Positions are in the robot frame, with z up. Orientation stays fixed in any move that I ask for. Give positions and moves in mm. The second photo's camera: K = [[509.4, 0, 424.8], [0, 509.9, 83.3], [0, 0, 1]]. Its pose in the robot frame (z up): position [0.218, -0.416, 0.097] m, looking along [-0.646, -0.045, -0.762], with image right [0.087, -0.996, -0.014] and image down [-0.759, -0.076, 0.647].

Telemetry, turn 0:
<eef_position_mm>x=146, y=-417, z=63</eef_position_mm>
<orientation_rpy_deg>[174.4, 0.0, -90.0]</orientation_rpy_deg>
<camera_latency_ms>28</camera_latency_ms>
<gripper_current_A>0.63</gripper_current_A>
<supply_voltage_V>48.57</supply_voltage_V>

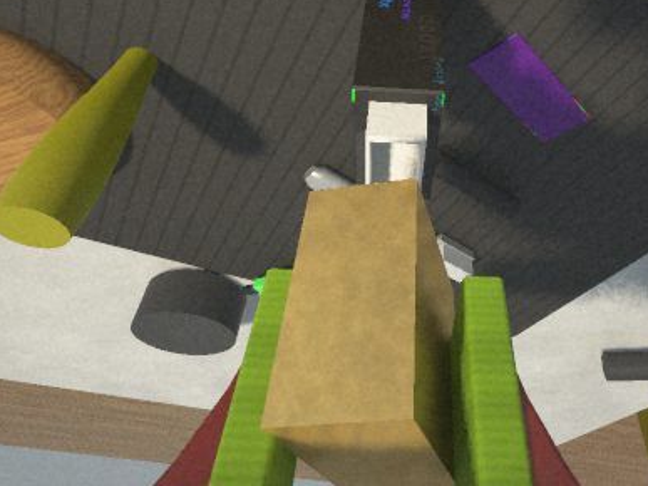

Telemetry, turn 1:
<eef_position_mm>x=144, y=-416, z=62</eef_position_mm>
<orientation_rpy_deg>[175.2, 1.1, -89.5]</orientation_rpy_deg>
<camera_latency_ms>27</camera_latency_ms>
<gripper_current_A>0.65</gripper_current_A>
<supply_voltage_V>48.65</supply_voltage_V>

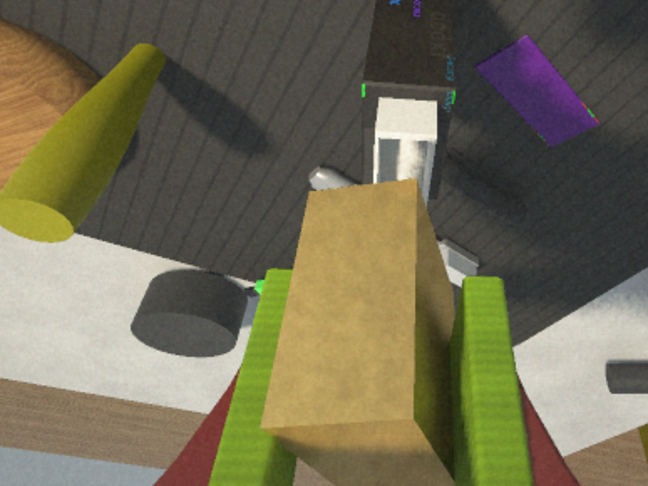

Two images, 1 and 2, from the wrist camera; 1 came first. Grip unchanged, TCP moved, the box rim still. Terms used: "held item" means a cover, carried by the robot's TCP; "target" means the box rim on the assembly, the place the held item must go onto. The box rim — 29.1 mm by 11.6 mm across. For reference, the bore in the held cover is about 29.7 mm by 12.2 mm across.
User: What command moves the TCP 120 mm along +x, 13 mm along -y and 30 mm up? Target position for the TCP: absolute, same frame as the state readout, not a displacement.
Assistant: x=264, y=-429, z=92
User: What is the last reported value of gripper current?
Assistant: 0.65 A
